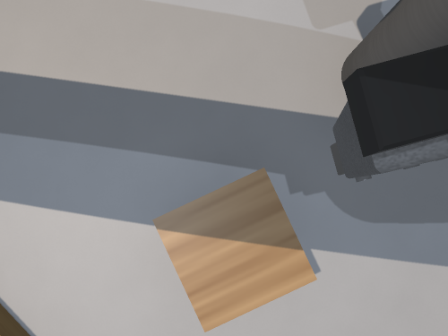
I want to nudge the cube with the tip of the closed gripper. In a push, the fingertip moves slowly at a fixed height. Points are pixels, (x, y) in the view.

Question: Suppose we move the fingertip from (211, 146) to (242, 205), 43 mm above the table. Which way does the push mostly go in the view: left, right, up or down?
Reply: down

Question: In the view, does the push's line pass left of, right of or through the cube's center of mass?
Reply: Right of it

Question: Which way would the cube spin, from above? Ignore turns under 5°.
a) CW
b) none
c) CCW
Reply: a
